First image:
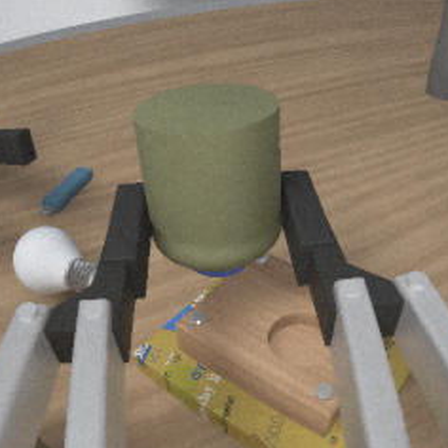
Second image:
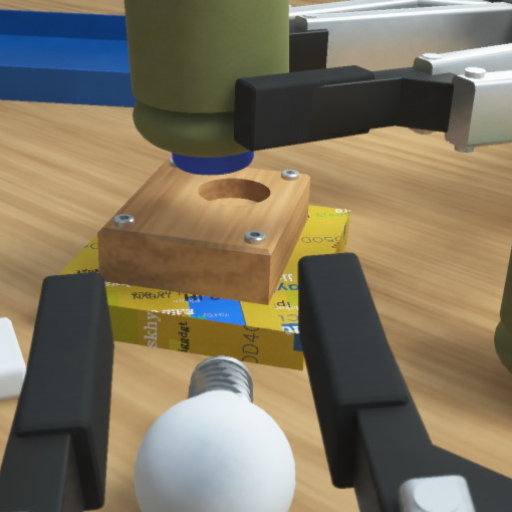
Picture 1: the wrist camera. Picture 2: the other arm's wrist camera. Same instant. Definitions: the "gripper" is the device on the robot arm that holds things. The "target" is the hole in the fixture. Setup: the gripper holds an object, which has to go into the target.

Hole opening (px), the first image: (301, 338)
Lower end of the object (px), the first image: (219, 256)
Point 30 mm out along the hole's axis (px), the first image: (308, 270)
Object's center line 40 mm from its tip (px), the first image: (208, 138)
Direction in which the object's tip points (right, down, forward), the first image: [0.07, 0.87, 0.48]
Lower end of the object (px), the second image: (213, 159)
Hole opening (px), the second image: (234, 191)
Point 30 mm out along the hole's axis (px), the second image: (237, 91)
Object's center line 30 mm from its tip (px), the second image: (208, 43)
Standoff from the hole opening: 20 mm
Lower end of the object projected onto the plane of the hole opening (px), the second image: (211, 232)
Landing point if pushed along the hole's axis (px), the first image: (223, 300)
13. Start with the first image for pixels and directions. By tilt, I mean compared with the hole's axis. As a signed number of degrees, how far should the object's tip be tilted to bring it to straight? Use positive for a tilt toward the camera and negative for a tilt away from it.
-4°
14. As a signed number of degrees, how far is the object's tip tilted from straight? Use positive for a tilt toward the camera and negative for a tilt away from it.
+4°
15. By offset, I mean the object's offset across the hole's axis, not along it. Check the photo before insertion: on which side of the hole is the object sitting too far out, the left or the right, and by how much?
The left, 26 mm
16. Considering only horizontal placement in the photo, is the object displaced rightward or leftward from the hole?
It's displaced leftward.
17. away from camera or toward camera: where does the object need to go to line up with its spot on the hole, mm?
toward camera, 17 mm
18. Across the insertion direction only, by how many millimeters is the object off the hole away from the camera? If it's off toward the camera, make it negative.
+17 mm
